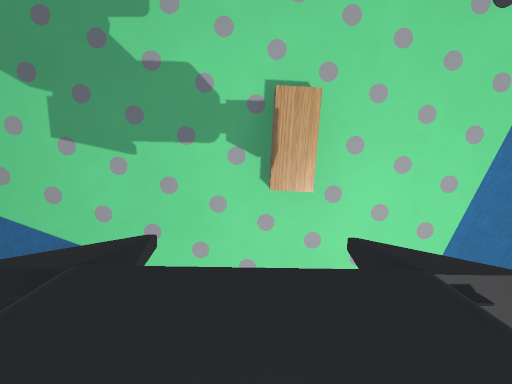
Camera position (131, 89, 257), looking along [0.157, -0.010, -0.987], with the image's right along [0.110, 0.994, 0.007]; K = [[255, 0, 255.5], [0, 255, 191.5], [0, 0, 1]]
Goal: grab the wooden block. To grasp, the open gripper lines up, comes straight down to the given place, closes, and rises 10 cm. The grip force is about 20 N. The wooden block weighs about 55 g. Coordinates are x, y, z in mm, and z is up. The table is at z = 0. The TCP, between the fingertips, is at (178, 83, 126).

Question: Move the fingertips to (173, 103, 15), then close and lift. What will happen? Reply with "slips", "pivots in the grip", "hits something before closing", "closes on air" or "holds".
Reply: slips

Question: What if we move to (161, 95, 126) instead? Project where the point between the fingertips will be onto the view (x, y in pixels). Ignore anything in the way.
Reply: (272, 208)

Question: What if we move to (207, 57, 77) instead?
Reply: (223, 258)
